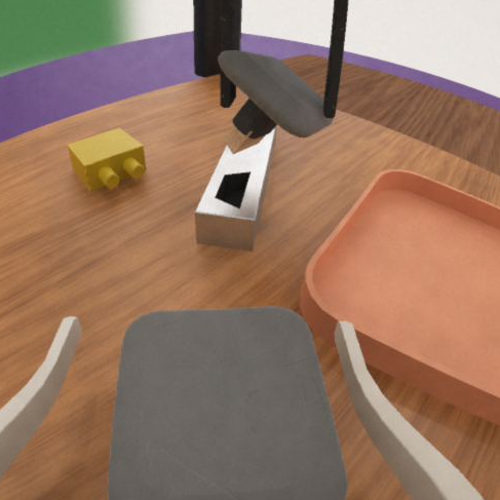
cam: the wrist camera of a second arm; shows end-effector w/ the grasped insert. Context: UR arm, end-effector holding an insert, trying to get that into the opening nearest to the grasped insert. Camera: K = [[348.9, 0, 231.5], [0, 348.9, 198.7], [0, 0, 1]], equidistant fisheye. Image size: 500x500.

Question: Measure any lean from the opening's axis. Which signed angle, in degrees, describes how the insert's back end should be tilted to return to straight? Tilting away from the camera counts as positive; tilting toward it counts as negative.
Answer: +4.9°
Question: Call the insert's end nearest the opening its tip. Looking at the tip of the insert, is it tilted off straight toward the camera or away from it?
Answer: Away
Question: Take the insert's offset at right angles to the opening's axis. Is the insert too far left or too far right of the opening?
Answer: right
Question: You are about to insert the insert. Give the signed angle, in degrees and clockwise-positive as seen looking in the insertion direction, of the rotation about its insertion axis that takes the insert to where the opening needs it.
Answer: -20.6°
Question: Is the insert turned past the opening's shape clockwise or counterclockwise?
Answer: clockwise
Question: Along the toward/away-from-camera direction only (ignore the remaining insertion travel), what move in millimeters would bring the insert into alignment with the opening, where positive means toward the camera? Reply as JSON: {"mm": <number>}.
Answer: {"mm": 9.0}
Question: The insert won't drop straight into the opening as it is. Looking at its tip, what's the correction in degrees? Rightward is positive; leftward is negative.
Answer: +33.7°
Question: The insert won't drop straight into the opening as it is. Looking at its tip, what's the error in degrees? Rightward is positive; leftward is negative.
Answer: -33.7°
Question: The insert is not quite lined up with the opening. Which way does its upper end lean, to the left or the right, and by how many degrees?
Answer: To the right, 33.7°
